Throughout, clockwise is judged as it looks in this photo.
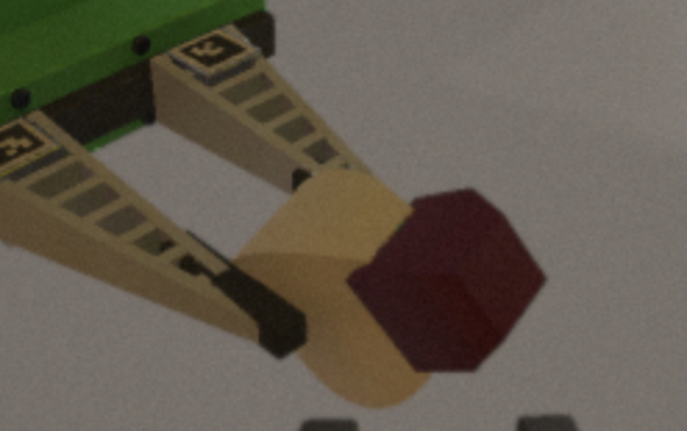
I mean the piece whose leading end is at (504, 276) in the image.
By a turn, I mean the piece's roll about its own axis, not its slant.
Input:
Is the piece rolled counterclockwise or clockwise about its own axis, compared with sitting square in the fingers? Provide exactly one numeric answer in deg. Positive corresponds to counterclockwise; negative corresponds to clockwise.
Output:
15
